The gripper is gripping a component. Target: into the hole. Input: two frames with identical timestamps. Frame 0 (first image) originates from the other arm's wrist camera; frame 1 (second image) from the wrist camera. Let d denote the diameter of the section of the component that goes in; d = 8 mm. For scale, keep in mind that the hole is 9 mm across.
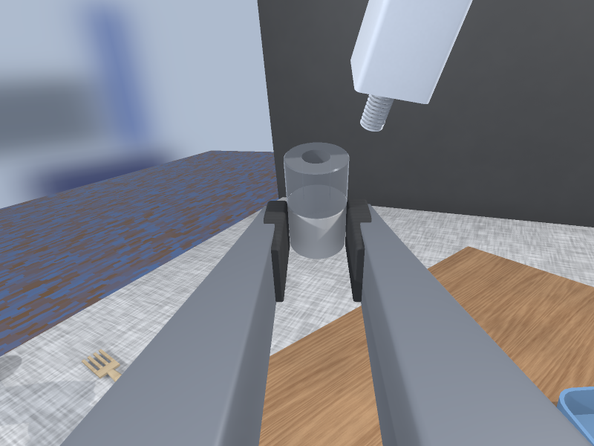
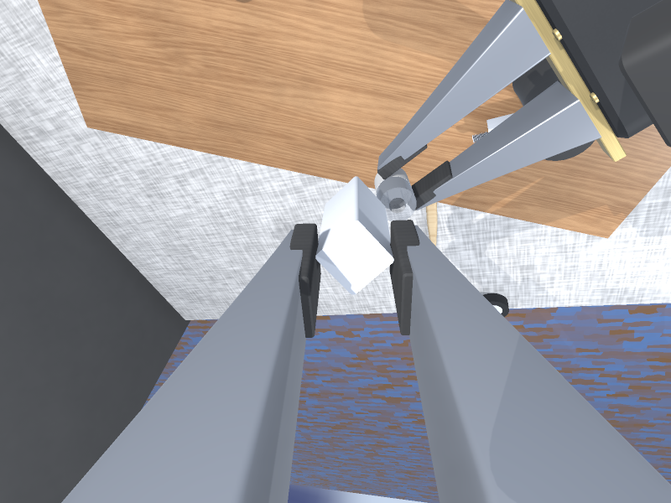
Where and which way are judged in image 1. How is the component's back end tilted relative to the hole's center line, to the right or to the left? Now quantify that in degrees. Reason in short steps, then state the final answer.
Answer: Tip at (371, 125)
30 mm back along its center line: (406, 28)
If it were straight, that would be at (380, 21)
The difference has a component of 24.9 px to the right
At about 3.78 px/mm, that's 24.9 / 3.78 = 6.6 mm
Its back end leans asin(6.6 / 30) = 13° that way, so its tip points to the left
Final answer: Right, 13°
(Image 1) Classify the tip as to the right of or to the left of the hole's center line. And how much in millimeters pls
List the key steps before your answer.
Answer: Tip at (371, 125), hole at (316, 156)
Gap along the axis ≈ 3.6 mm
Pushed straight in, it lands at (370, 135)
Its miss has a component of 53.1 px to the right
Scale that way ≈ 3.12 px/mm
Offset = 53.1 / 3.12 = 17.0 mm
Final answer: Right, 17.0 mm
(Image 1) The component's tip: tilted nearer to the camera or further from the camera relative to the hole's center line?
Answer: Further
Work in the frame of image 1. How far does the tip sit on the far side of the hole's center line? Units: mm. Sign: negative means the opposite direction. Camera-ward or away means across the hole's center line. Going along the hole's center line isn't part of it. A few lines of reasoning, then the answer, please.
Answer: Image 1: tip at (371, 125), hole at (316, 156)
Image 2: tip at (355, 201), hole at (397, 205)
Let g be the gap along the axis, d the offset away from image 1's camera, and s the offset to the right in image 1
s ≈ 17.0 mm
In image 1 it looks 9.7 mm out along the axis: 0.88 g + 0.47 d - 0.04 s = 9.7
In image 2 it looks -20.5 mm across the axis (right is positive): -0.93 d - 0.36 s = -20.5
Solving: g = 3.5 mm, d = 15.5 mm
Final answer: 15.5
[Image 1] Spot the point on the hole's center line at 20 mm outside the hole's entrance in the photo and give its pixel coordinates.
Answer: (315, 90)
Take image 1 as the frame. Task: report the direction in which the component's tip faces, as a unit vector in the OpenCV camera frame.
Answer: [-0.16, 0.66, 0.74]
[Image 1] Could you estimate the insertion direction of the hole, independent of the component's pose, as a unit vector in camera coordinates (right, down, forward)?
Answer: [0.04, 0.78, 0.62]
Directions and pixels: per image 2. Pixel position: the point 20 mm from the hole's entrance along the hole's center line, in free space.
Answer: (402, 222)
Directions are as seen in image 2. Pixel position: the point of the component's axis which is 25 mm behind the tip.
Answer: (355, 210)
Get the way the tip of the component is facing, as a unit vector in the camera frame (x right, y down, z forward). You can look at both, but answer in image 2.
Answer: [0.04, -0.28, 0.96]
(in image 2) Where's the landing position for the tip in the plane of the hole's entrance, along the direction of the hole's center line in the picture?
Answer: (355, 198)
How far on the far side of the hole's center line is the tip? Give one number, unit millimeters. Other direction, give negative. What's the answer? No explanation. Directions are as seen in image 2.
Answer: -7.9
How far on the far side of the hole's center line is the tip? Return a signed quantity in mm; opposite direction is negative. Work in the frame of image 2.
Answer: -7.9
